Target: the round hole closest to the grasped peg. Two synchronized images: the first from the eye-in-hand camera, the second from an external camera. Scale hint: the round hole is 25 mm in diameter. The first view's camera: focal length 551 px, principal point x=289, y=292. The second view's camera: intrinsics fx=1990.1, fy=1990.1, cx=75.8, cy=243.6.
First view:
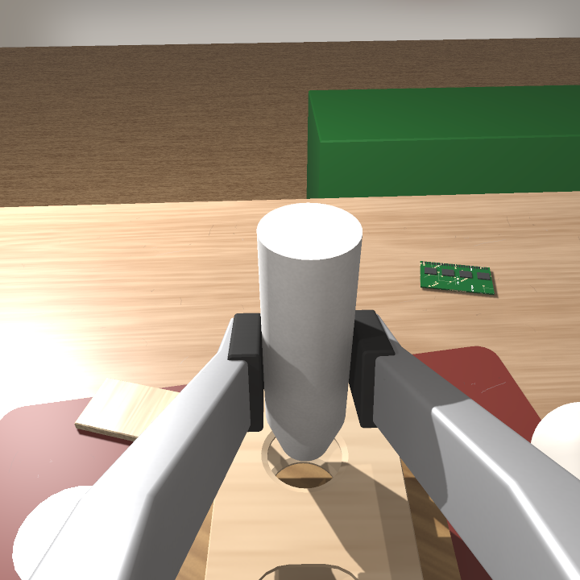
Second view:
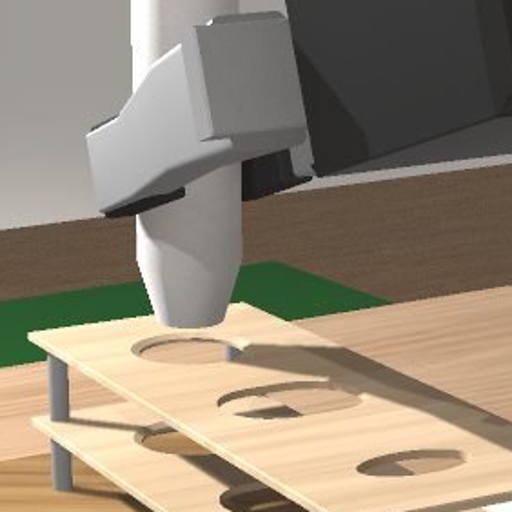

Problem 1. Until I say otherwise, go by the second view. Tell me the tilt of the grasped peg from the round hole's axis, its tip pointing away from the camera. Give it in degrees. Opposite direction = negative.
1
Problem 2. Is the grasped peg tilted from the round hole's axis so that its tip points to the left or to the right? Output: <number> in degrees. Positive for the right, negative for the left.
0
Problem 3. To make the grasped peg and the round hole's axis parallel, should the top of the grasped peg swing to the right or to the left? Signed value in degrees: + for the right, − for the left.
0
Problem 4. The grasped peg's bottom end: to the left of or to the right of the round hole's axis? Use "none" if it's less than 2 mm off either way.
none
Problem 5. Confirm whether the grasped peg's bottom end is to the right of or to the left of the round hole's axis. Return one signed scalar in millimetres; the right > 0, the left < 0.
-0.1
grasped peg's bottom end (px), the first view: x=304, y=440
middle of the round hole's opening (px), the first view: x=304, y=453
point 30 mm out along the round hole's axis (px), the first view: x=306, y=392
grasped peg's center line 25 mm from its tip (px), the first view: x=305, y=389
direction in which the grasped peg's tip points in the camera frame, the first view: [0.00, 0.78, 0.63]
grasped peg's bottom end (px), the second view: x=190, y=319
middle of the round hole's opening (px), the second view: x=191, y=347
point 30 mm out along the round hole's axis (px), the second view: x=188, y=224
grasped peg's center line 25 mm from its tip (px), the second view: x=188, y=216
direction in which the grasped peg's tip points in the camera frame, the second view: [0.03, 0.97, 0.22]
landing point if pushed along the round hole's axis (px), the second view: x=191, y=347
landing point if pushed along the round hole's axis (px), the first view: x=304, y=453
